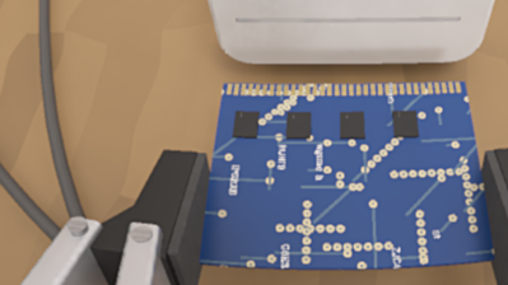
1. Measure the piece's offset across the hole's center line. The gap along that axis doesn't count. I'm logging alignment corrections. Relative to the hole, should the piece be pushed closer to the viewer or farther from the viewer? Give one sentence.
It should be pushed closer to the viewer.

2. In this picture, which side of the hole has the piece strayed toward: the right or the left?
It has strayed toward the left.
